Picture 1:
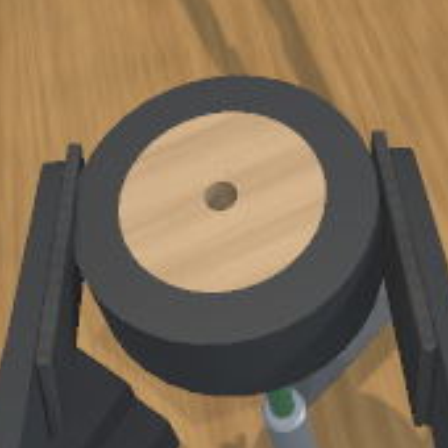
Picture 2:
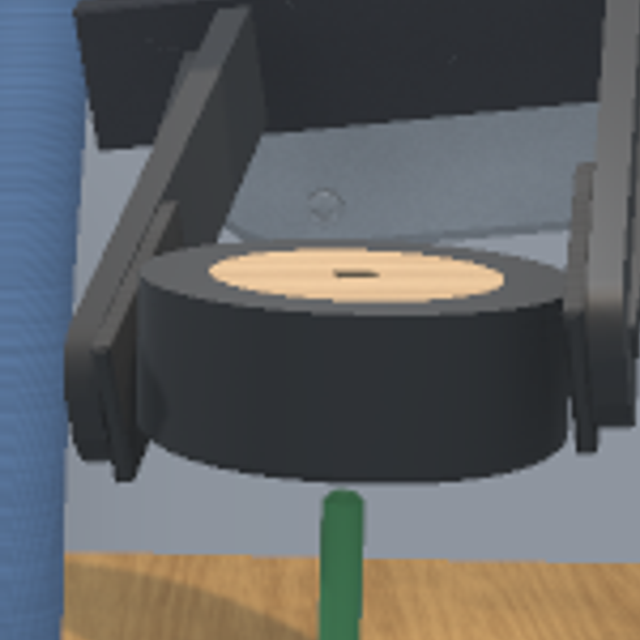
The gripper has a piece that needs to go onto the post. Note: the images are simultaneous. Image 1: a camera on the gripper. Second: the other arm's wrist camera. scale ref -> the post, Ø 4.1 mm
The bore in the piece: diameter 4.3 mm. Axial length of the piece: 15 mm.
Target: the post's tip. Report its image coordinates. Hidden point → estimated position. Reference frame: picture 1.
(254,308)
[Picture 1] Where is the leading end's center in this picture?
(239,256)
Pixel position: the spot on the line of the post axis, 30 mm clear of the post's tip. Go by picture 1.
(223,198)
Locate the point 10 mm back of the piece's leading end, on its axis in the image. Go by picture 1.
(227,216)
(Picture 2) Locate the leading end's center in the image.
(349,432)
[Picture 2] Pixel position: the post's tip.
(343,491)
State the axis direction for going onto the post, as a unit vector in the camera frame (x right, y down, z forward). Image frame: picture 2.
[-0.01, 0.98, 0.18]
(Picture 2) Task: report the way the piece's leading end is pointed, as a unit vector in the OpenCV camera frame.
[-0.01, 0.97, 0.24]
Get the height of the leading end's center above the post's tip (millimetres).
6.5 mm
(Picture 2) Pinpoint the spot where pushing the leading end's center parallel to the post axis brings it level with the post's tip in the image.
(347,501)
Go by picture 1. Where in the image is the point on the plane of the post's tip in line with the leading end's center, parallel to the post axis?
(245,277)
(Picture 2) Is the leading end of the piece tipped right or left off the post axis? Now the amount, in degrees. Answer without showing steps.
left, 1°
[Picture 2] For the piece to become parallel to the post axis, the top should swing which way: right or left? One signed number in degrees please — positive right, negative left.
-1
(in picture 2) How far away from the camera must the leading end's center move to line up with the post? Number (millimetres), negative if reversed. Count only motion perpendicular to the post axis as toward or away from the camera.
4.7
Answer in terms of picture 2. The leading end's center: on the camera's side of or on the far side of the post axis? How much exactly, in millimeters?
camera's side, 4.7 mm
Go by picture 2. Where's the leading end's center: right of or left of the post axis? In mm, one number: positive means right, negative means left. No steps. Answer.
0.4
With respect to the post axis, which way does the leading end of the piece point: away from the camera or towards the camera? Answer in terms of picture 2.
away
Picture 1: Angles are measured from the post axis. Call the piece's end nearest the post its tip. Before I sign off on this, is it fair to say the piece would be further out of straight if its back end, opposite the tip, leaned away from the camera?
Yes
